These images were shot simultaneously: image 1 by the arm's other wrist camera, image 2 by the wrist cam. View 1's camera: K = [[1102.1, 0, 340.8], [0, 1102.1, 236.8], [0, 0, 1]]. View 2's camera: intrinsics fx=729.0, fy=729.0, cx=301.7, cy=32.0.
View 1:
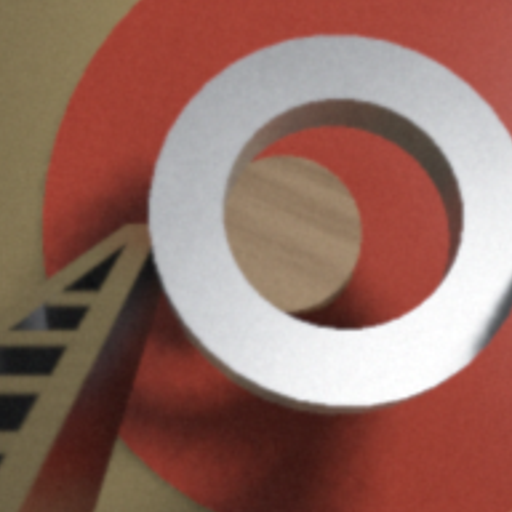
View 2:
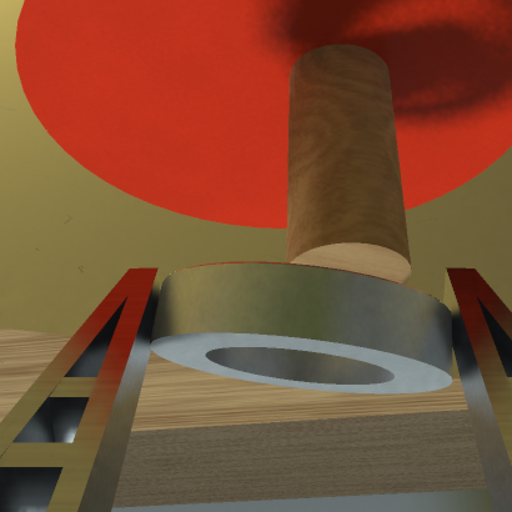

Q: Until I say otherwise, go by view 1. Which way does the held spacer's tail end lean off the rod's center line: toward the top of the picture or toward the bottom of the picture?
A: up
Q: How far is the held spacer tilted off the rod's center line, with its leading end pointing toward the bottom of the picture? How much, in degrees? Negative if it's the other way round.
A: +12
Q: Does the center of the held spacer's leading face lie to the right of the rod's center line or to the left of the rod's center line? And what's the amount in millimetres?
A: right, 7.0 mm
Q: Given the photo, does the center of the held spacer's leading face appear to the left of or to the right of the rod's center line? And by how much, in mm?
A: right, 7.0 mm
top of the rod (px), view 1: (283, 233)
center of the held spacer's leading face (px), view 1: (337, 232)
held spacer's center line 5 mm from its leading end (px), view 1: (341, 221)
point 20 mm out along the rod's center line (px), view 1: (273, 219)
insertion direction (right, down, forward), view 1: [0.00, 0.07, 1.00]
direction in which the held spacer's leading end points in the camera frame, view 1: [-0.10, 0.27, 0.96]
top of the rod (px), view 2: (348, 274)
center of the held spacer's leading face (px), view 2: (305, 304)
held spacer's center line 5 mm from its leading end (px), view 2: (302, 338)
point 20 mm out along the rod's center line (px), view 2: (354, 405)
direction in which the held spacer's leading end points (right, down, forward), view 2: [0.10, -0.83, 0.54]
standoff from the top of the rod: 5.2 mm
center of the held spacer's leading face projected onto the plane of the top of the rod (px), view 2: (305, 273)
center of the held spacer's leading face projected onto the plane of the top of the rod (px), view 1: (337, 235)
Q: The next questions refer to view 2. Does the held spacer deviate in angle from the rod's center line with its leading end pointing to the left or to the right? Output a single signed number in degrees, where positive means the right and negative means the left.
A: +6
